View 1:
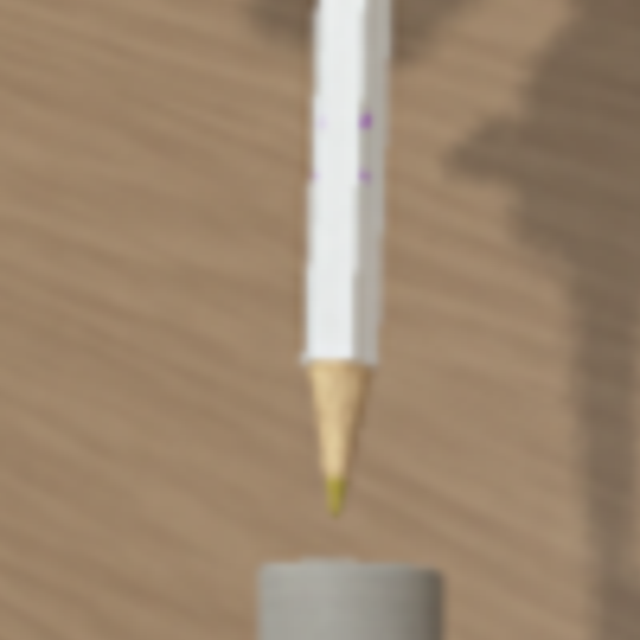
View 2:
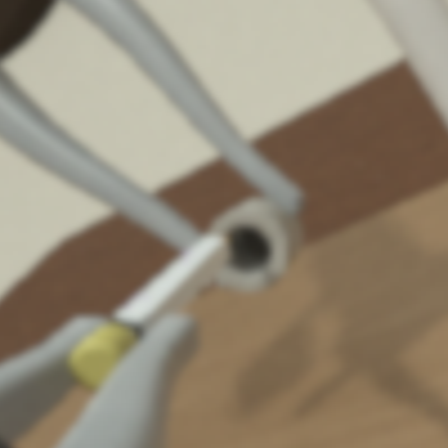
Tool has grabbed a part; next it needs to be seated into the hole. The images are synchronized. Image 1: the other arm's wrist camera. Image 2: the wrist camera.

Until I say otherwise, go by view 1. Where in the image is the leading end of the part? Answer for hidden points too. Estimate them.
[335, 516]
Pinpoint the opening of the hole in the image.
[353, 568]
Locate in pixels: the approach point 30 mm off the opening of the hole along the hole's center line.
[352, 305]
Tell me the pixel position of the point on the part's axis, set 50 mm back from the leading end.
[352, 68]
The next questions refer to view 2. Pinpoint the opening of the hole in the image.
[247, 251]
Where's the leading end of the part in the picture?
[227, 239]
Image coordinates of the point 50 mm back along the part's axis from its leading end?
[179, 286]
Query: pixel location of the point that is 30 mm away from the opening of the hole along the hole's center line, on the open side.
[223, 272]
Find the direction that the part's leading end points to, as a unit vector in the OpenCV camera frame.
[-0.03, -0.25, 0.97]
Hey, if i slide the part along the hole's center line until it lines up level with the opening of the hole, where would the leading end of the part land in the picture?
[231, 236]
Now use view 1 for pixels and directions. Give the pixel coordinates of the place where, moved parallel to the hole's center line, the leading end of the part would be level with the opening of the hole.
[335, 564]
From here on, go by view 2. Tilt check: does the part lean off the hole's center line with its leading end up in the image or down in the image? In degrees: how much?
Up, 2 deg
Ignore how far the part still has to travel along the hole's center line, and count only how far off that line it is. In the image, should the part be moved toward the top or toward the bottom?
Bottom
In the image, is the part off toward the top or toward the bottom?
Top
